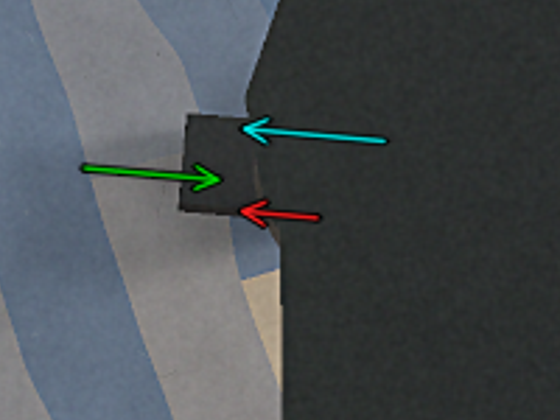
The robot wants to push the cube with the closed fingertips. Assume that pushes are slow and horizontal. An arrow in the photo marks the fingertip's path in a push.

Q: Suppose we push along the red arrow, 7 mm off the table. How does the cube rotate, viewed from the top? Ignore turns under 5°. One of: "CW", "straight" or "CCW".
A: CW
